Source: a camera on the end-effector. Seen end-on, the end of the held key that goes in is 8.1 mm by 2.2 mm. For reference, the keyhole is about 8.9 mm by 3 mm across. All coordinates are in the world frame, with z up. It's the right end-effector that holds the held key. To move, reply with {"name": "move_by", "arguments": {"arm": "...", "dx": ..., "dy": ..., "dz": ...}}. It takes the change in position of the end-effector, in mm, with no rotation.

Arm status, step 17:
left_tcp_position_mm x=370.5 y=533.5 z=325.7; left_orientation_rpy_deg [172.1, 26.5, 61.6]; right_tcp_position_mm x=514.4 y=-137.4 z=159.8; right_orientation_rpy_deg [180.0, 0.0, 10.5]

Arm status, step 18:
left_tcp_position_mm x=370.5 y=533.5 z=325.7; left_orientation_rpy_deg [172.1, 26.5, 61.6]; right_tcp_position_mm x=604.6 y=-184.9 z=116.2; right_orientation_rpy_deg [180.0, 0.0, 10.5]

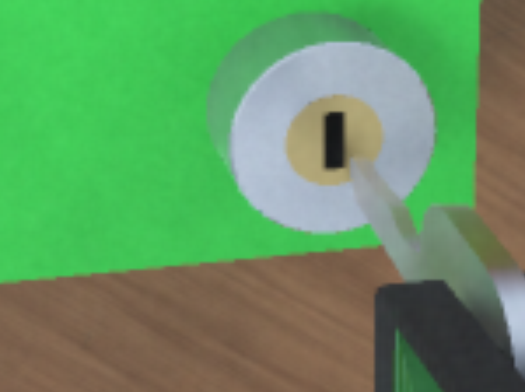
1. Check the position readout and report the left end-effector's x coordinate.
370.5 mm
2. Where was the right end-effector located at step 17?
x=514.4 y=-137.4 z=159.8
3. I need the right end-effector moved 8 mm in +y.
{"name": "move_by", "arguments": {"arm": "right", "dx": 0.0, "dy": 8.0, "dz": 0.0}}
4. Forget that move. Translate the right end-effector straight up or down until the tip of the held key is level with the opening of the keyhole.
{"name": "move_by", "arguments": {"arm": "right", "dx": 0.0, "dy": 0.0, "dz": -2.0}}
